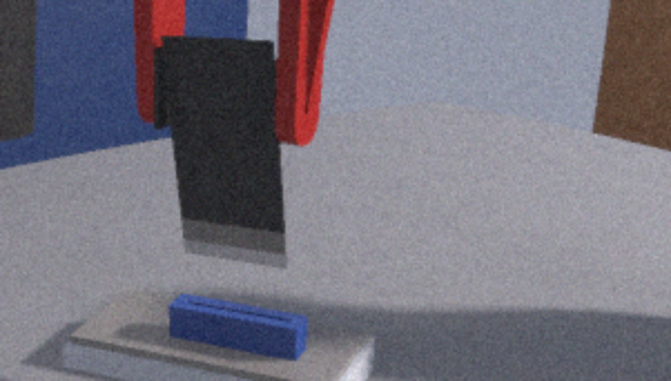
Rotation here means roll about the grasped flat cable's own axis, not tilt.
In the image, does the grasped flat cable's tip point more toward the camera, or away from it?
away
